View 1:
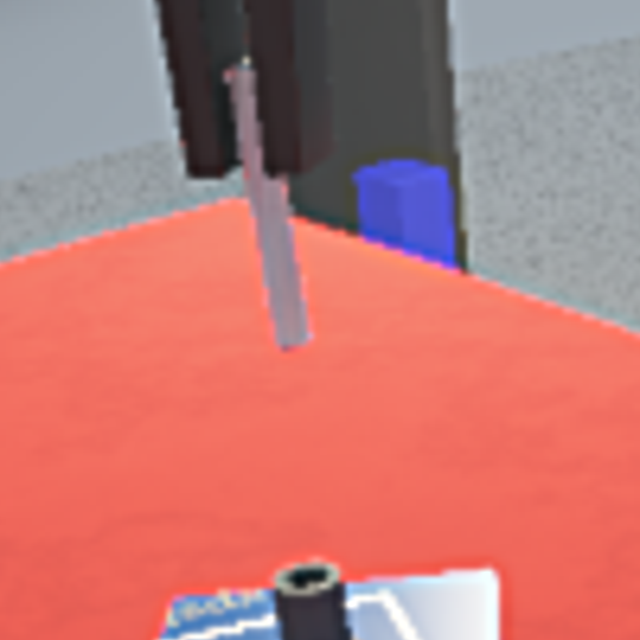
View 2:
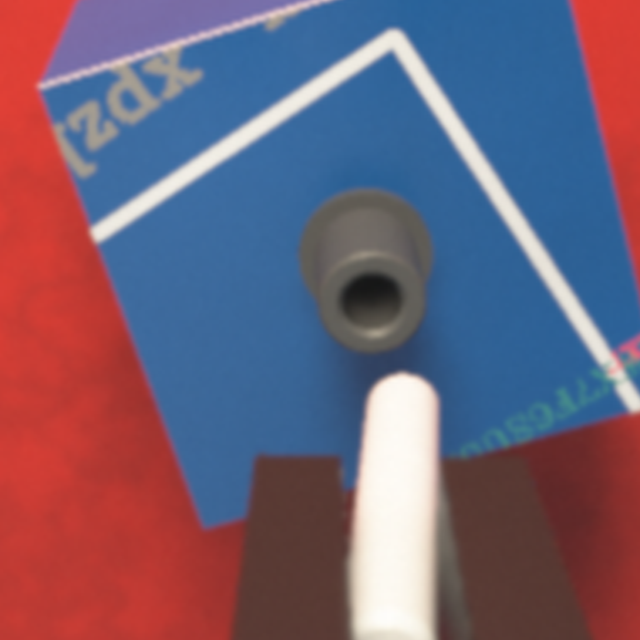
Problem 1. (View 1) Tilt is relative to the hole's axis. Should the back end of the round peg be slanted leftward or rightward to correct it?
It should be slanted rightward.

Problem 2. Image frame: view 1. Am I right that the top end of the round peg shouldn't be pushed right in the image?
No

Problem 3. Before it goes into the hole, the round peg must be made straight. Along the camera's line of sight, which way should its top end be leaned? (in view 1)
Toward the camera

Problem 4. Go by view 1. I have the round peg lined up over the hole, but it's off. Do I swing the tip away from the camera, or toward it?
Away from the camera.

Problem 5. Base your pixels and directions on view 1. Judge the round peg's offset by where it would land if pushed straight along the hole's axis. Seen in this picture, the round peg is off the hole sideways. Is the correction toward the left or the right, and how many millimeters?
Toward the left, 3 mm

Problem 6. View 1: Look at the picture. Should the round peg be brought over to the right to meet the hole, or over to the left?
left

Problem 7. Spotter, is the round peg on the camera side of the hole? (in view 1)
No
